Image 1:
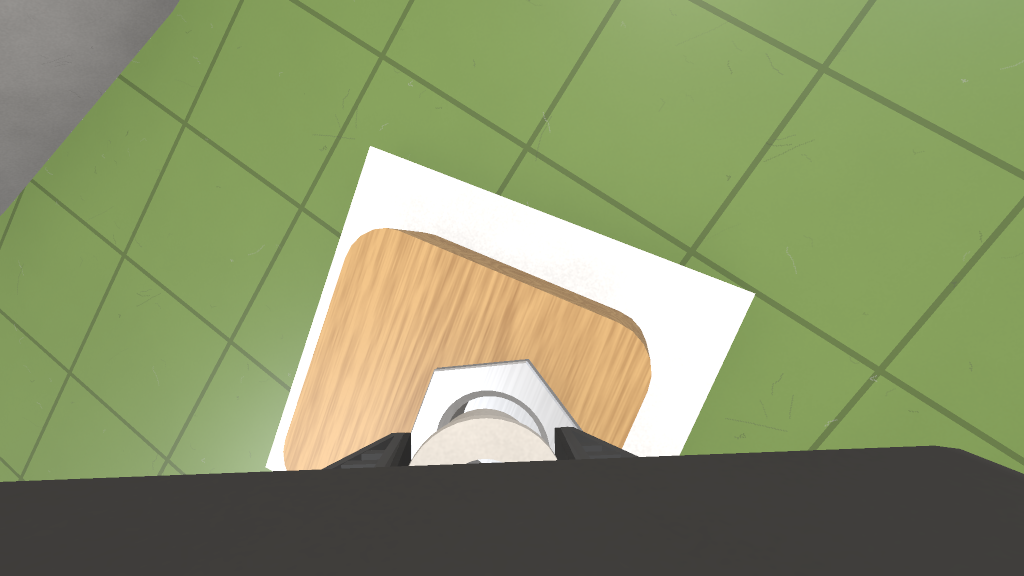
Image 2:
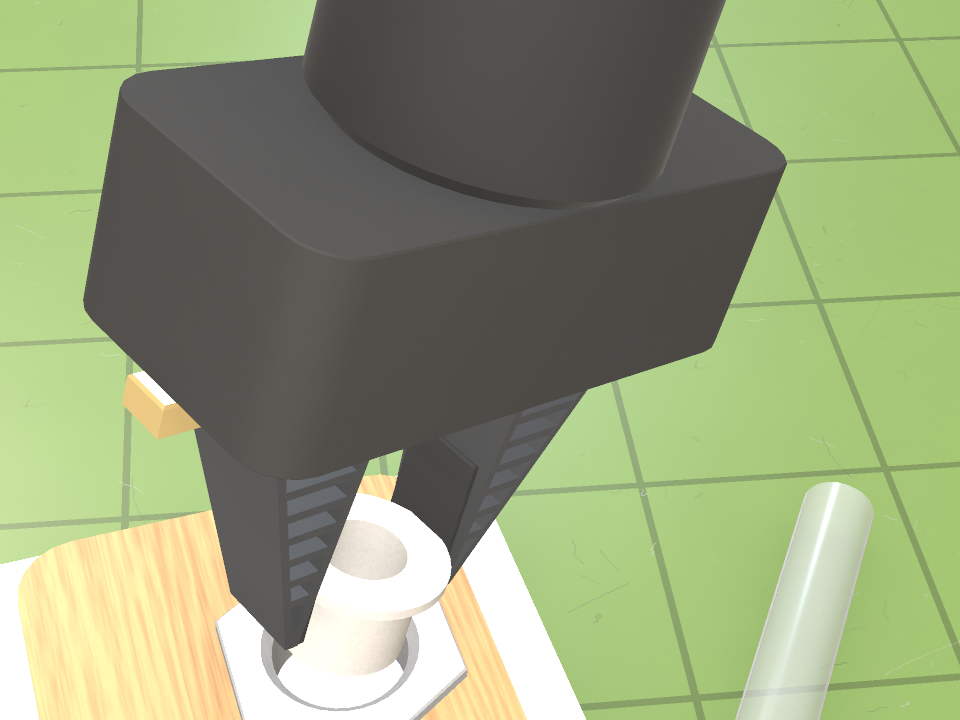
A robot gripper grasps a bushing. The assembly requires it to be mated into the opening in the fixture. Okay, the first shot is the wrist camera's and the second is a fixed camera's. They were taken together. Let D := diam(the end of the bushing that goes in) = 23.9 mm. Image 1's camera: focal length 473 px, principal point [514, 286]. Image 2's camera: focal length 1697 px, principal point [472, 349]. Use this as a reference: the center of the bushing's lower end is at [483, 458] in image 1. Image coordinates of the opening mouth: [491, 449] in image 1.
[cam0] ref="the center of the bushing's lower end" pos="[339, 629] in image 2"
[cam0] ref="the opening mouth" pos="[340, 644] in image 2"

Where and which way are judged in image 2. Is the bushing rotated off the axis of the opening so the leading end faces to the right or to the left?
Left
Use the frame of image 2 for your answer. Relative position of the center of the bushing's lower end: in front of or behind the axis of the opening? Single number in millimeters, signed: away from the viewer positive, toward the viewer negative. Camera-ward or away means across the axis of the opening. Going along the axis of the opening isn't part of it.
0
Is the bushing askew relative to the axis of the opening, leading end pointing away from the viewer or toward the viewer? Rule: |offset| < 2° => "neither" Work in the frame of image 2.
Toward
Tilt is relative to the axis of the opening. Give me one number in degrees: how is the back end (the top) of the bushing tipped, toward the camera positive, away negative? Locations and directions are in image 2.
-11°
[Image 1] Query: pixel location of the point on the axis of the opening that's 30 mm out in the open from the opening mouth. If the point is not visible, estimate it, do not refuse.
[445, 514]
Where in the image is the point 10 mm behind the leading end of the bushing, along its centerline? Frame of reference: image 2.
[351, 588]
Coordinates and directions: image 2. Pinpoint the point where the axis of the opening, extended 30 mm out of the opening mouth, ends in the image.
[338, 540]
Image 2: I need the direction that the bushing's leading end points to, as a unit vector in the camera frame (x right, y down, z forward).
[-0.26, 0.82, 0.51]
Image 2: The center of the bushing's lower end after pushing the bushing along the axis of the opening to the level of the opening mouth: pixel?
[339, 645]
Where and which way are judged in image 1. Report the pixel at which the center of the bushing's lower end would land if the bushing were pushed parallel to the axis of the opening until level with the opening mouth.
[489, 450]
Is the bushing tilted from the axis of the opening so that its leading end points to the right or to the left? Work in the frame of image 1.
Left
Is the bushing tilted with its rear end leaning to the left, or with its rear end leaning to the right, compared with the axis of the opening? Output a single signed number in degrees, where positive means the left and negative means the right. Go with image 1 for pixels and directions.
-17
